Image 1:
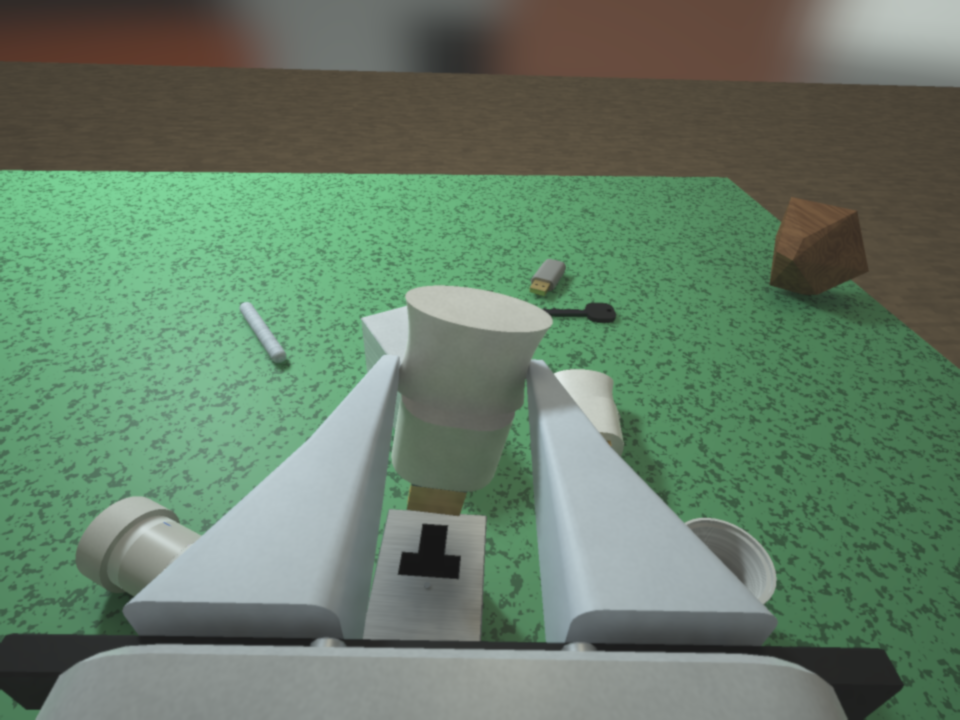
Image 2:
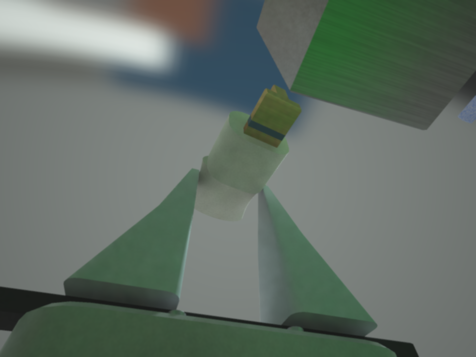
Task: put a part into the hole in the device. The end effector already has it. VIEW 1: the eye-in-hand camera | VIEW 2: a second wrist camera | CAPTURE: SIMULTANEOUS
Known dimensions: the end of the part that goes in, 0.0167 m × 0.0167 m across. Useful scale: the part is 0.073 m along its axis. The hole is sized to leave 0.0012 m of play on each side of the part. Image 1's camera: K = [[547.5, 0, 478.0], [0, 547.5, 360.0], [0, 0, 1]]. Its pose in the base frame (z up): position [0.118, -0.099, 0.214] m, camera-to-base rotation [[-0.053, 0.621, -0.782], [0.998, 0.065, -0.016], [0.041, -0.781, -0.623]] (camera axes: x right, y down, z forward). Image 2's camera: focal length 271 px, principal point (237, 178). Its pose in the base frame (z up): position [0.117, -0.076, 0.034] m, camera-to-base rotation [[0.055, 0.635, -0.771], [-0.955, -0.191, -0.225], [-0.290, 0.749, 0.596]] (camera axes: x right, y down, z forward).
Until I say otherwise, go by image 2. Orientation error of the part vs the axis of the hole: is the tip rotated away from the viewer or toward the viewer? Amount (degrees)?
Away, 3°

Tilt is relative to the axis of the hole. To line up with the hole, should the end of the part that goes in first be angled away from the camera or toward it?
toward

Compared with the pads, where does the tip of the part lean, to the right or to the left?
Right

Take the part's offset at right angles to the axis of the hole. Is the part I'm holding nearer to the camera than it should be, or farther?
It's farther than it should be.

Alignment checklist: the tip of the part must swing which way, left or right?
left

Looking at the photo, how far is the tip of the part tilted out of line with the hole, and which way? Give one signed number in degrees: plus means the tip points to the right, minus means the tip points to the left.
9°

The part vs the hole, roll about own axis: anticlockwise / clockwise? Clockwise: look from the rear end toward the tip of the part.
Anticlockwise
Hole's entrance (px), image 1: (431, 549)
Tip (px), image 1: (434, 492)
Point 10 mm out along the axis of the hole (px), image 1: (431, 532)
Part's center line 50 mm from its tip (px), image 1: (462, 378)
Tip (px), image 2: (282, 93)
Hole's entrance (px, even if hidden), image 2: (307, 53)
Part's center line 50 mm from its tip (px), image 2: (231, 178)
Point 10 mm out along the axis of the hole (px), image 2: (295, 80)
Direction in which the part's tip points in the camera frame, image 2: [0.44, -0.71, -0.55]
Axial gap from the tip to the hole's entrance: 19 mm
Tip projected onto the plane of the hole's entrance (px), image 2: (301, 46)
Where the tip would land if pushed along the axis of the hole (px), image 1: (435, 527)
